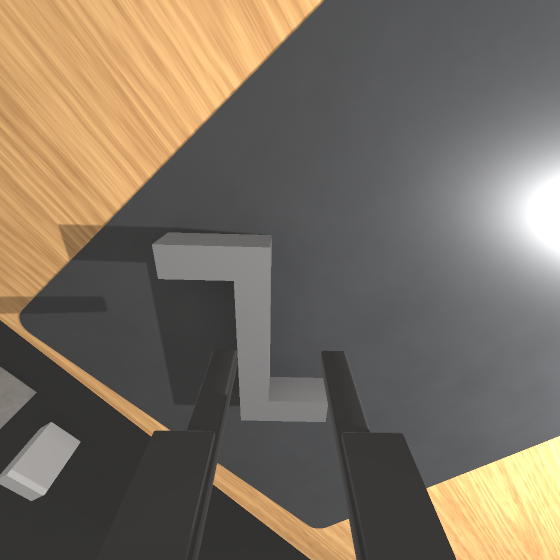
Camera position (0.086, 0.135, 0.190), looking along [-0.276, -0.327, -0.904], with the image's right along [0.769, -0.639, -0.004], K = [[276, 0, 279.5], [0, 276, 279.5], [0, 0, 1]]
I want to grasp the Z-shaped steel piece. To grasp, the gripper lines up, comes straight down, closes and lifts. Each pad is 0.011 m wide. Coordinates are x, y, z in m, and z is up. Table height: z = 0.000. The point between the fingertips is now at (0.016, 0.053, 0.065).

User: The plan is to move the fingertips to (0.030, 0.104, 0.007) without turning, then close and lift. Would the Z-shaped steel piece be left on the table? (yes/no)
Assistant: yes
